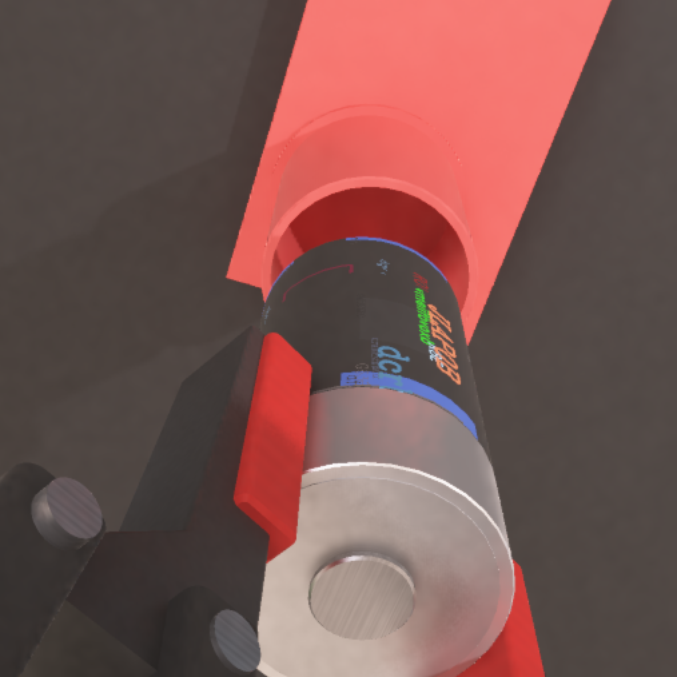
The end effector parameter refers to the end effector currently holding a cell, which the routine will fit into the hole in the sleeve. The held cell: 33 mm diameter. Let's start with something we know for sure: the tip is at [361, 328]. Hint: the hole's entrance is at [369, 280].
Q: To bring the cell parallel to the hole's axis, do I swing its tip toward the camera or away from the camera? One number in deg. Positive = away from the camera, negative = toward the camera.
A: 0
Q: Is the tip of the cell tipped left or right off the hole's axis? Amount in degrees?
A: 0 degrees
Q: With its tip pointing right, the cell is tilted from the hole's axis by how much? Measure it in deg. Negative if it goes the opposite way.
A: 0
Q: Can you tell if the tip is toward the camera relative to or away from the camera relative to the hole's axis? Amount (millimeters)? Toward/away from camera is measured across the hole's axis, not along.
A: 1 mm away
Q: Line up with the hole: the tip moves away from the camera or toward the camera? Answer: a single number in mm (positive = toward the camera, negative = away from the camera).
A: 1
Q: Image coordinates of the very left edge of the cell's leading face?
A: [262, 329]
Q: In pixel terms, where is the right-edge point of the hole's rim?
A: [469, 279]
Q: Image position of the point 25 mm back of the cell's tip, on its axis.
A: [361, 410]
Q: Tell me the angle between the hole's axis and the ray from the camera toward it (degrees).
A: 25
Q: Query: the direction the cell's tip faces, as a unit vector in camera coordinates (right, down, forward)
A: [0.00, -0.39, 0.92]
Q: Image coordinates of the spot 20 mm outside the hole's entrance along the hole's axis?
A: [370, 333]
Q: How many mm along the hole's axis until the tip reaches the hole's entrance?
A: 16 mm
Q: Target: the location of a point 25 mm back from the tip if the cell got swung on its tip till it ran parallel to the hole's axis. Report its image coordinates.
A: [361, 410]
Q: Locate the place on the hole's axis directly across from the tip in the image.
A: [370, 320]
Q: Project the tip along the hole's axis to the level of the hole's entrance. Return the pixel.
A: [361, 287]
